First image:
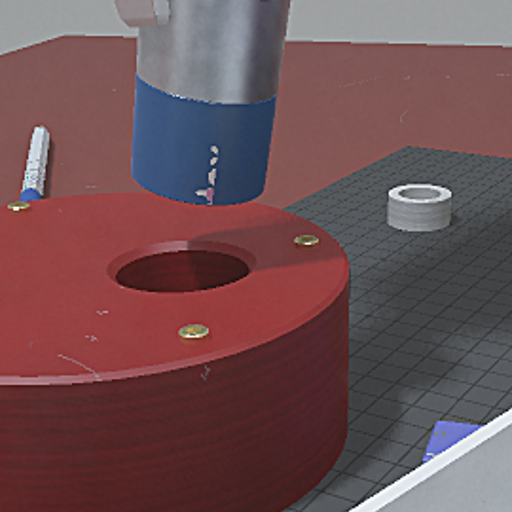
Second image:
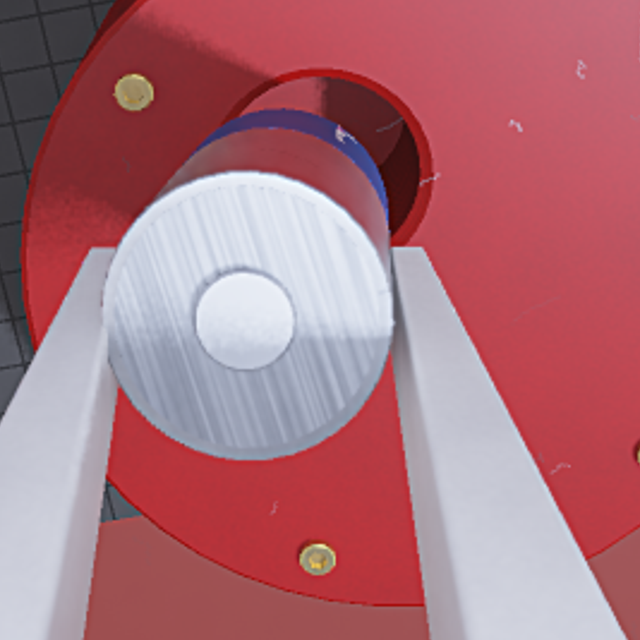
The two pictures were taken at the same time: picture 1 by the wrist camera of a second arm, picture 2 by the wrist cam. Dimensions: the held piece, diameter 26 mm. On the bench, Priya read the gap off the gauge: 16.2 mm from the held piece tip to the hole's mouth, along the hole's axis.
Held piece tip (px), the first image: [198, 179]
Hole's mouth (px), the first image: [182, 264]
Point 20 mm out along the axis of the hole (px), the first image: [173, 164]
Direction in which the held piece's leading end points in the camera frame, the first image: [-0.15, 0.80, 0.59]
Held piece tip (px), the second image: [281, 214]
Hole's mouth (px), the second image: [320, 176]
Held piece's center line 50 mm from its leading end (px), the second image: [245, 317]
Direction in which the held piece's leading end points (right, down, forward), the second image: [0.05, -0.07, 1.00]
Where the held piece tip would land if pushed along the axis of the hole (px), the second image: [282, 169]
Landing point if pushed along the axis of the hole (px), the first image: [203, 259]
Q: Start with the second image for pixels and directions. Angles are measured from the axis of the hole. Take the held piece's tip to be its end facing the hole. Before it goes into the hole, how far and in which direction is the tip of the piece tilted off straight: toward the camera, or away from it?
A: 11° away from the camera
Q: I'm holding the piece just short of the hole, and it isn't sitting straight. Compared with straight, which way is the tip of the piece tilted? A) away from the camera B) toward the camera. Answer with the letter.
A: A
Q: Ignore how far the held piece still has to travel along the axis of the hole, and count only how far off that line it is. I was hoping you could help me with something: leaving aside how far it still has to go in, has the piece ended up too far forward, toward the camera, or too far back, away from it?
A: forward
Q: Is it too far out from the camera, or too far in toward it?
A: Too far in toward the camera, 1.1 mm.
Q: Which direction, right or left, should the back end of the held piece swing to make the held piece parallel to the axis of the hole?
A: Right
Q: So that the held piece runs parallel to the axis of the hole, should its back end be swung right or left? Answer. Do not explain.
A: Right
